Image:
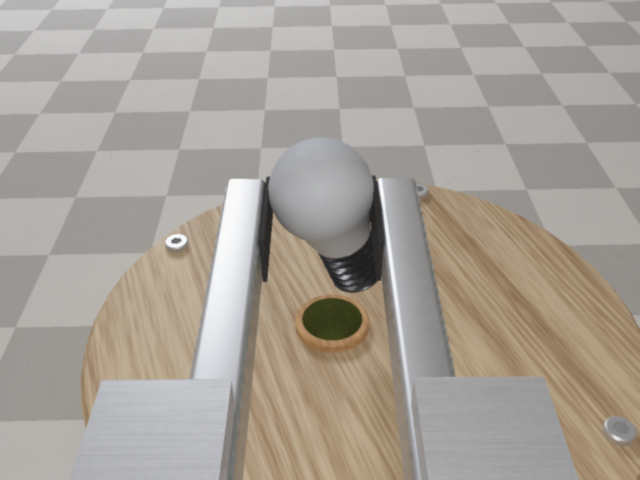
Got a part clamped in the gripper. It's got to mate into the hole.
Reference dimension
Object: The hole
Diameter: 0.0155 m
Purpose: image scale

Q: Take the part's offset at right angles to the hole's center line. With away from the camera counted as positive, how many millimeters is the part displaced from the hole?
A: 4 mm

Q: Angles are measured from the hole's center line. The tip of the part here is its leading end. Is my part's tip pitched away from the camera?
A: Yes.

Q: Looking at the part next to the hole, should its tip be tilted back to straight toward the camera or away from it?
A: Its tip should be tilted back toward the camera.

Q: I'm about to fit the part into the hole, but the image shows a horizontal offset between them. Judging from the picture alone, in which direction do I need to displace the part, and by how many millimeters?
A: Left, 6 mm.

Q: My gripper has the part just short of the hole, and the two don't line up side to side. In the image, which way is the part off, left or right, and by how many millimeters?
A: Right, 6 mm

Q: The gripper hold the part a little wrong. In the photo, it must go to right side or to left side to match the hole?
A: Left side

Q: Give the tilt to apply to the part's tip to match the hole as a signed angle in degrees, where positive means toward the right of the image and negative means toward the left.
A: -18°

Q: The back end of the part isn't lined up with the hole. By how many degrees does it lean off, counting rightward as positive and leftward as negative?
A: -18°
